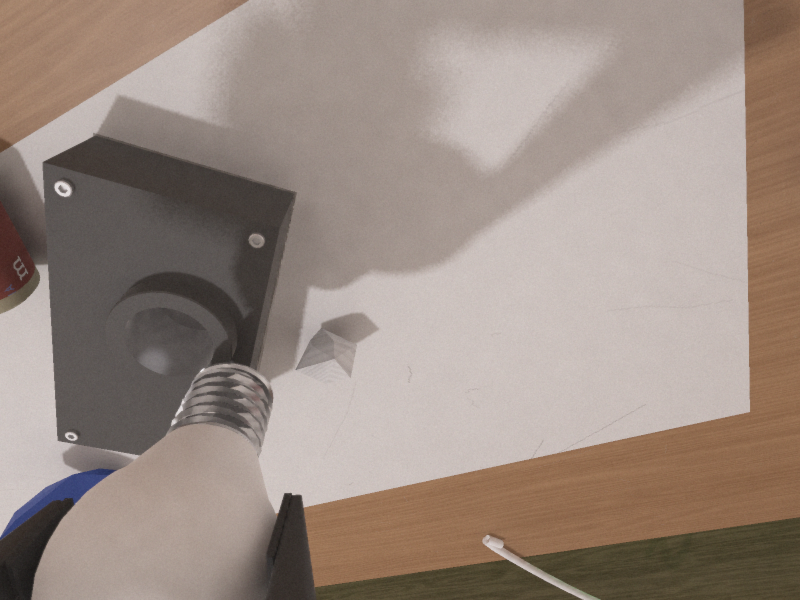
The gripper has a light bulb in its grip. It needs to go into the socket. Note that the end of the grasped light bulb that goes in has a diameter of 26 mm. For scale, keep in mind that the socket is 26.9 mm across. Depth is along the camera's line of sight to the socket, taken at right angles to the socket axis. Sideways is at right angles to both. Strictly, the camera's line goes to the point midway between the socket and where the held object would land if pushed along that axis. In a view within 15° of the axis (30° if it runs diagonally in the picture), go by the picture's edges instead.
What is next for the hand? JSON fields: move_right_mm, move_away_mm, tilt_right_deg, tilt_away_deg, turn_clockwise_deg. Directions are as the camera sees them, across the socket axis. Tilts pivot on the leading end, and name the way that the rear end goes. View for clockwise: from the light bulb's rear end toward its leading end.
{"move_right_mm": -23.7, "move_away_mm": -2.3, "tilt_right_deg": 0, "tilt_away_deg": 0, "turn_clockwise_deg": 0}
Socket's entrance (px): (169, 343)
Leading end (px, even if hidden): (234, 391)
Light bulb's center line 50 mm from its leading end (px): (178, 542)
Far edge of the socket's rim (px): (157, 372)
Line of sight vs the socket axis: 43°
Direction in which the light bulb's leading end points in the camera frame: [-0.03, -0.53, 0.85]
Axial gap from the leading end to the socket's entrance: 7.3 mm
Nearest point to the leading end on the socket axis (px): (160, 358)
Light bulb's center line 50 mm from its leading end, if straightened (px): (178, 542)
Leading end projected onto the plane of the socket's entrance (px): (239, 376)
